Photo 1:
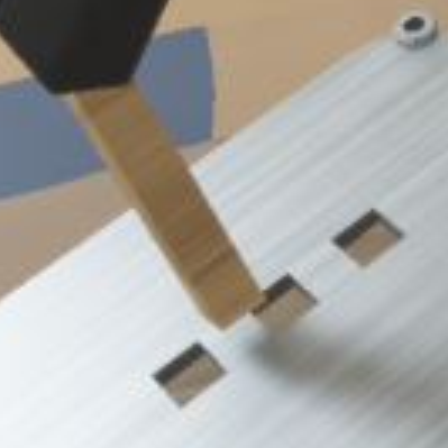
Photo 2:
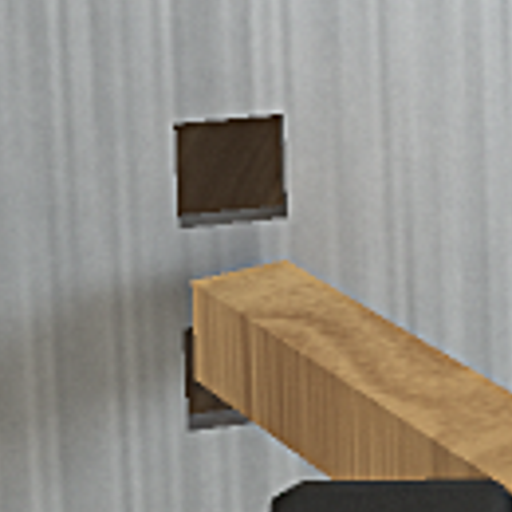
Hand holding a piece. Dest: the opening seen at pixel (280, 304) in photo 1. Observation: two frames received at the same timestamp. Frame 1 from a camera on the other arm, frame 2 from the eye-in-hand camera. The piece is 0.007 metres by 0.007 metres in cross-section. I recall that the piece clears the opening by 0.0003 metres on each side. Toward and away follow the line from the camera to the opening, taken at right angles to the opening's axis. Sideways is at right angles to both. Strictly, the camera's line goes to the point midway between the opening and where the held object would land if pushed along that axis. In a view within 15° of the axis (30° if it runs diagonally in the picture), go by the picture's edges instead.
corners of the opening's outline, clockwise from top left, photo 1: (242, 306), (287, 272), (320, 302), (273, 337)
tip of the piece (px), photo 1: (233, 307)
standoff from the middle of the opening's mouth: 5.2 mm
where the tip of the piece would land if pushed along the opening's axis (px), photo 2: (235, 295)
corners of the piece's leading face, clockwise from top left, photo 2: (191, 281), (285, 259), (289, 355), (195, 379)
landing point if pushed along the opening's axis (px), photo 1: (246, 331)
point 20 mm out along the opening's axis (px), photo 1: (234, 206)

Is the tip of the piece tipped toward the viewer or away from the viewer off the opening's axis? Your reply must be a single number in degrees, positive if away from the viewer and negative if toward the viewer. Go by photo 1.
-20

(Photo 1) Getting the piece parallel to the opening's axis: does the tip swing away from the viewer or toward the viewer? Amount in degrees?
away, 20°
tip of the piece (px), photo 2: (241, 319)
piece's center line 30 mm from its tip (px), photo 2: (458, 462)

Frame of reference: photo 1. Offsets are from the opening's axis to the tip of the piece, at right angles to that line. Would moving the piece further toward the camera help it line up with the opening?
No

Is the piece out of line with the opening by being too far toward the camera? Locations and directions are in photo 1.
Yes
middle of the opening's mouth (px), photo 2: (239, 373)
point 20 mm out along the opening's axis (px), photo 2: (266, 483)

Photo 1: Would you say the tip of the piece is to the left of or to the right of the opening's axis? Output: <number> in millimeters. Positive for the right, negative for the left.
-5.6

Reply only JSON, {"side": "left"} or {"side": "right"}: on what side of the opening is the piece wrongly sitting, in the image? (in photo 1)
{"side": "left"}
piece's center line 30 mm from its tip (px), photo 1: (117, 118)
